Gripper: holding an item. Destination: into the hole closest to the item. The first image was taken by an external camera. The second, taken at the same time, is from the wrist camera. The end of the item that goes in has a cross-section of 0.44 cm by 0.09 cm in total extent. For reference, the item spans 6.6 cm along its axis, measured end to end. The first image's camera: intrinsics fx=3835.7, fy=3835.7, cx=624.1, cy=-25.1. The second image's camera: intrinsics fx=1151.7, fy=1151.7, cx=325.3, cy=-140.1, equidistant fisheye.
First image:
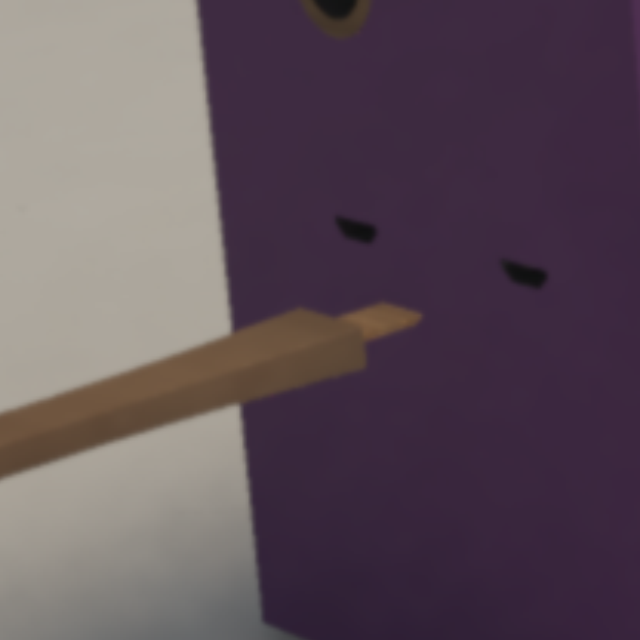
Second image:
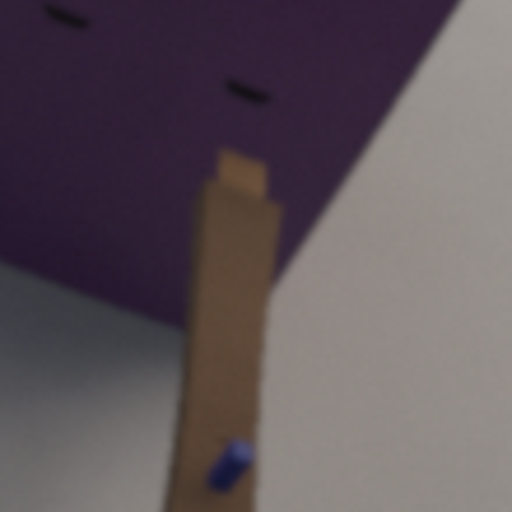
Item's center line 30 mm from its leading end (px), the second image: (217, 418)
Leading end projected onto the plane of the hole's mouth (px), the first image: (525, 275)
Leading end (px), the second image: (242, 161)
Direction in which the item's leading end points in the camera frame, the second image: [0.00, -0.40, 0.92]

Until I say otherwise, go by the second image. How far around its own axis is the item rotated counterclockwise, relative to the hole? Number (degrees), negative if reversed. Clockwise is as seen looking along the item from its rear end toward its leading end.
0
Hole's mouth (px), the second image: (247, 93)
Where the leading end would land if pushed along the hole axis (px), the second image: (248, 93)
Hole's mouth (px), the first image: (524, 275)
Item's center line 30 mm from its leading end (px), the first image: (24, 438)
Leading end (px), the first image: (403, 314)
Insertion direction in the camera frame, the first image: [0.75, -0.20, 0.63]
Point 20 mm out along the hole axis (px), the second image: (234, 228)
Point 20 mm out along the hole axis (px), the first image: (291, 350)
